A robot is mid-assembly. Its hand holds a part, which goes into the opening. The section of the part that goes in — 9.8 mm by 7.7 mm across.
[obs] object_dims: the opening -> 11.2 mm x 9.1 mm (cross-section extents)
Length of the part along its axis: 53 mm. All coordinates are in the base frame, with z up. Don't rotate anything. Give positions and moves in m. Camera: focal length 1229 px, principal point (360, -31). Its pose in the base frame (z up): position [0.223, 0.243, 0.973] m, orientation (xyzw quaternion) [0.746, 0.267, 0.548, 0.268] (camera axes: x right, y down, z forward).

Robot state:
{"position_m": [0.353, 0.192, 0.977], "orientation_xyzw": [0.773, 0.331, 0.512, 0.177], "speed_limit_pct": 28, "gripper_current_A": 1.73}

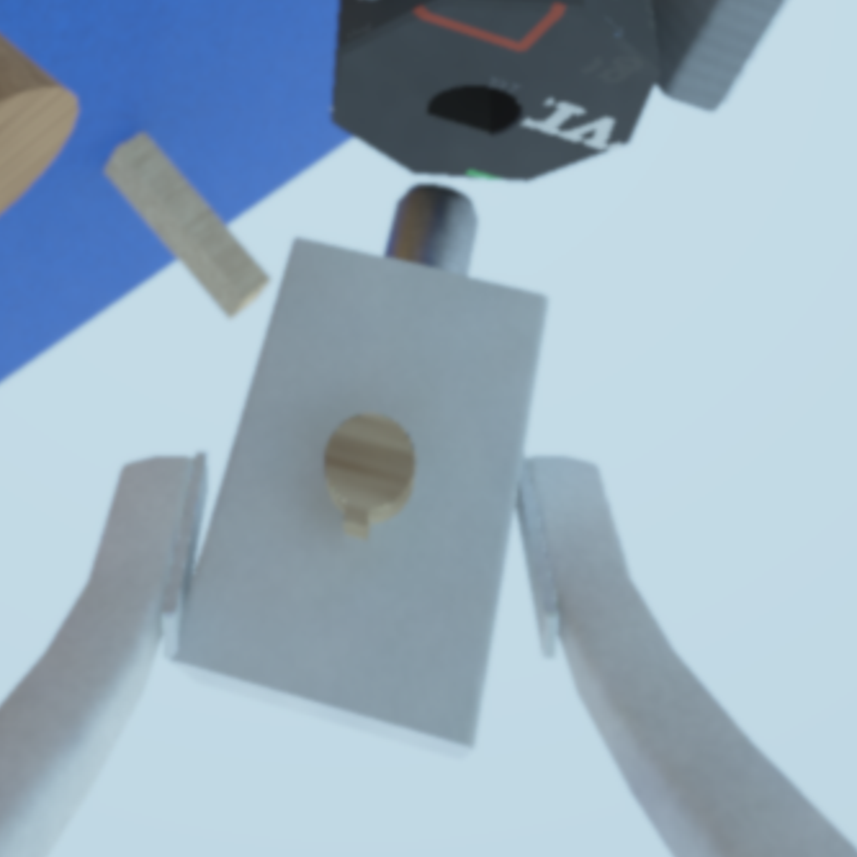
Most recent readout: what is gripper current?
1.73 A
